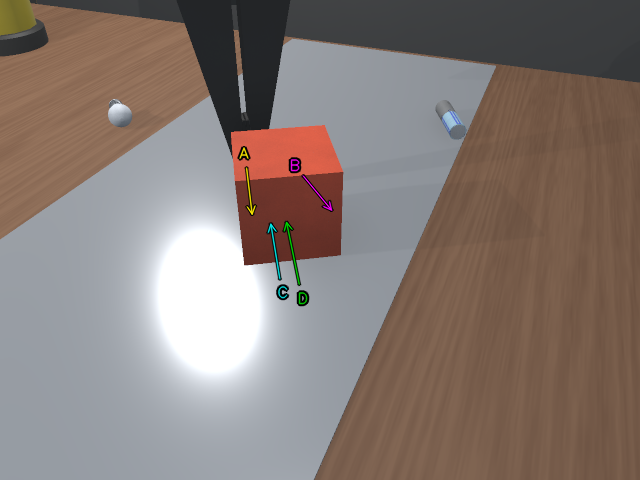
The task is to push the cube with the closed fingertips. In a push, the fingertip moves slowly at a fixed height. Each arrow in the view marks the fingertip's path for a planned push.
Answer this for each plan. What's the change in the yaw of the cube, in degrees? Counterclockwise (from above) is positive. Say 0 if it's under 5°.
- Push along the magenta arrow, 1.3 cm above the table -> -28
